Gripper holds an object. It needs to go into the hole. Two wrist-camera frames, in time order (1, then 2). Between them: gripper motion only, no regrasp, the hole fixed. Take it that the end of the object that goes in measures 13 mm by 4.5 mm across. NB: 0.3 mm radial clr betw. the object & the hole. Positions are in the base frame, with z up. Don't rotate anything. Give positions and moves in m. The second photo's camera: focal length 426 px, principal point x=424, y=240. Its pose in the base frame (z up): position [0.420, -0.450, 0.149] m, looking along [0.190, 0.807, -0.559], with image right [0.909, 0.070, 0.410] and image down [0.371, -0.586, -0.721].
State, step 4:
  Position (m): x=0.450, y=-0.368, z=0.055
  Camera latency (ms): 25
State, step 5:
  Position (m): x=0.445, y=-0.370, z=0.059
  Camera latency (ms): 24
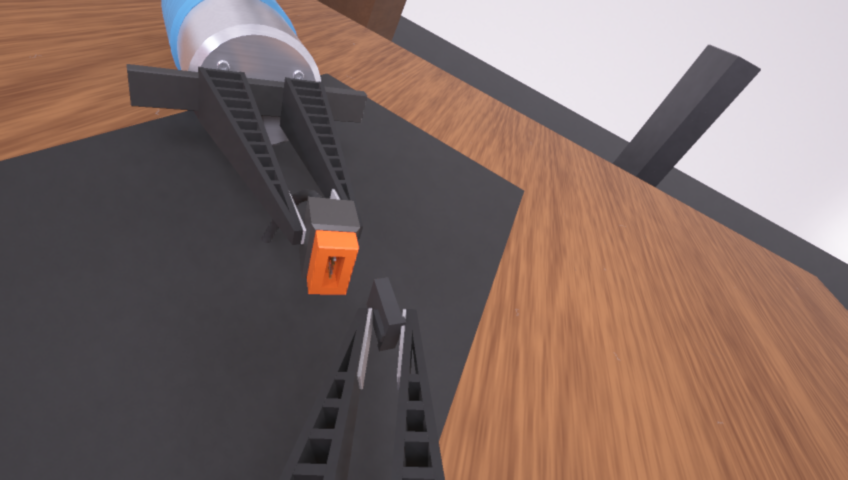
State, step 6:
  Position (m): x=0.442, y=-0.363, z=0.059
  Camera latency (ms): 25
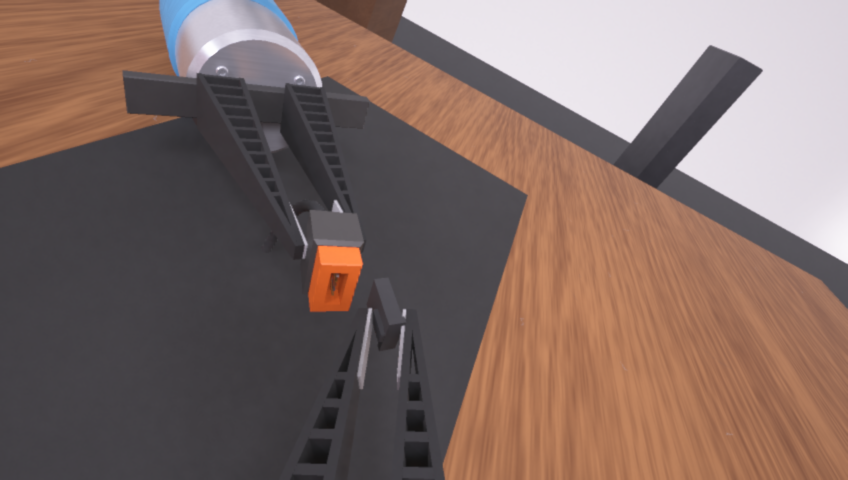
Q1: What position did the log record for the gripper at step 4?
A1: x=0.450, y=-0.368, z=0.055

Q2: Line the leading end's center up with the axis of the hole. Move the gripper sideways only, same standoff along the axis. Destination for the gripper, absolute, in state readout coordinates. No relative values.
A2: x=0.431, y=-0.367, z=0.057
